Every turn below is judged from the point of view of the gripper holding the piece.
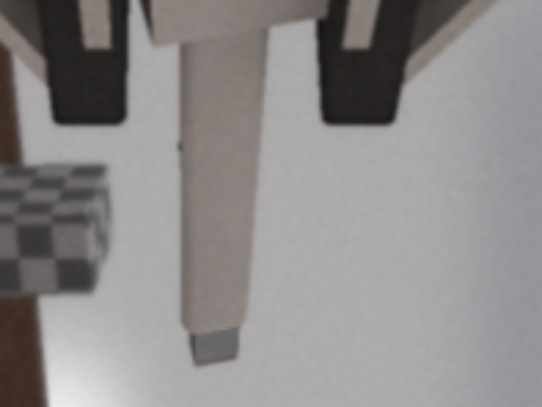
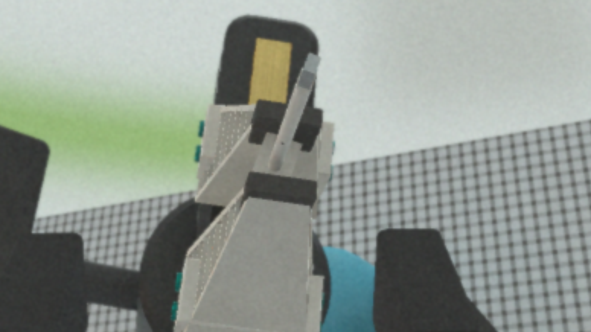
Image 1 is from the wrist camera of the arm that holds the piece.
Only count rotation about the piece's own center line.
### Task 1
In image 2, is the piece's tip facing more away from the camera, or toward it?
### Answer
Toward

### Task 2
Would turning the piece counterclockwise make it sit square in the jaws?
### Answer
No
